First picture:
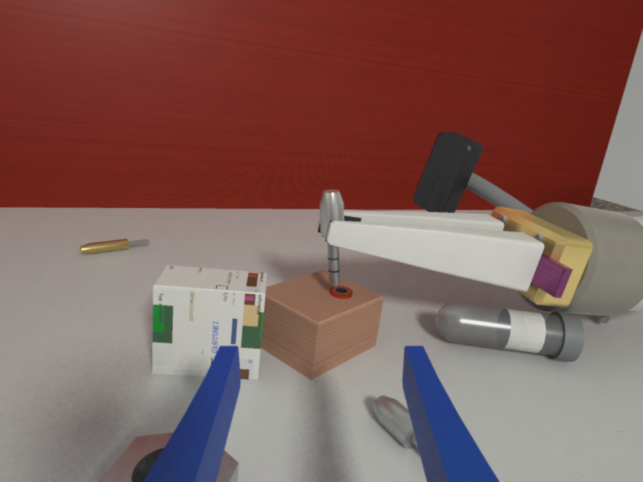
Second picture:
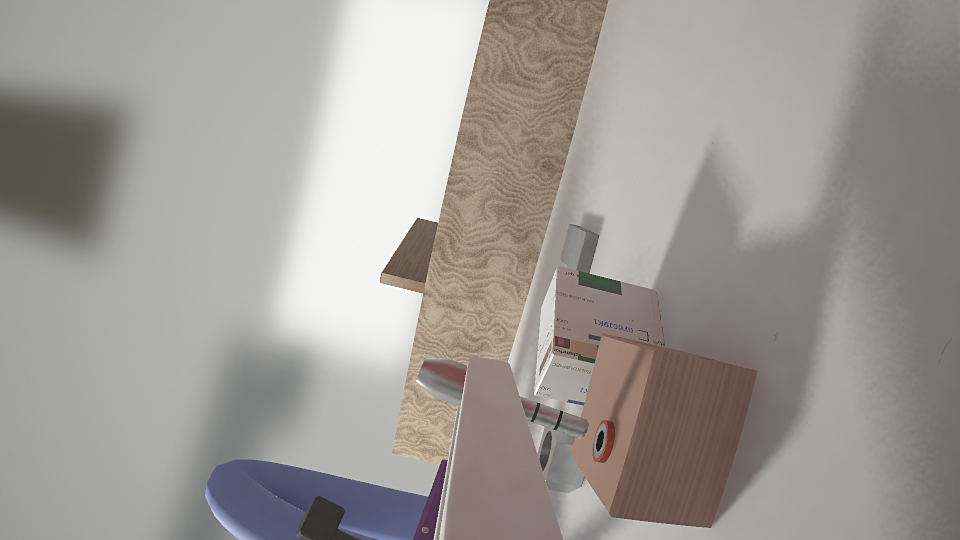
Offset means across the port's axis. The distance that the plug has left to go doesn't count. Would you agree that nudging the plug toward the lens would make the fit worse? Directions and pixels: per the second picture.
No

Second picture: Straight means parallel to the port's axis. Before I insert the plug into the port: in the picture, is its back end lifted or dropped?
Lifted

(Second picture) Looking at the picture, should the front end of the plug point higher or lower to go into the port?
higher

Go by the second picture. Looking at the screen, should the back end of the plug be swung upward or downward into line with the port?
downward

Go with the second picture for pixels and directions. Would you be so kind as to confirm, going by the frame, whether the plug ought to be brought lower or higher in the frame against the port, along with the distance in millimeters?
Lower, 2.5 mm

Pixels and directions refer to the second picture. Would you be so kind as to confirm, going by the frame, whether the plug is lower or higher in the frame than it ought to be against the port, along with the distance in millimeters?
Higher, 2.5 mm

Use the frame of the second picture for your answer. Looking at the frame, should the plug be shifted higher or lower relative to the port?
Lower

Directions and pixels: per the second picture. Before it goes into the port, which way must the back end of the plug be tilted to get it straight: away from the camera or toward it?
The back end must be tilted 5° toward the camera.

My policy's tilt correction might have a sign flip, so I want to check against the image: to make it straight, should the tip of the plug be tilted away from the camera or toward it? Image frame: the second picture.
The tip should be tilted away from the camera.

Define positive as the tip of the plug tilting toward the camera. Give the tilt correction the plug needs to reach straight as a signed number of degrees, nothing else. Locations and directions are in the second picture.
-5
